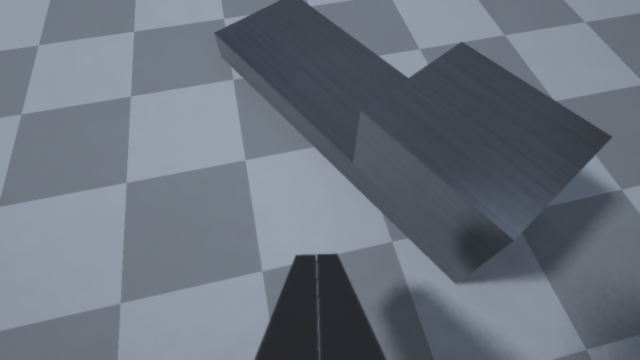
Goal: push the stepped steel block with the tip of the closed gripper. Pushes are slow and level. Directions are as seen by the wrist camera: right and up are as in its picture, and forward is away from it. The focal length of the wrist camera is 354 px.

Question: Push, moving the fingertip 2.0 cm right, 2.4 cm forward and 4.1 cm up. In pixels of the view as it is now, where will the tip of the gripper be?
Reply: [388, 104]

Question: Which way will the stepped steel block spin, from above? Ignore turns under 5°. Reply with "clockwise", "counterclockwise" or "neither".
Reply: neither

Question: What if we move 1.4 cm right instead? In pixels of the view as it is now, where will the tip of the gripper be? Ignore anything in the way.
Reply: [382, 267]

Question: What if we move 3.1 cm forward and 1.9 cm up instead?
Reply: [317, 181]

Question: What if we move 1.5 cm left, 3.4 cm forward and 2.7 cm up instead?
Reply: [271, 156]
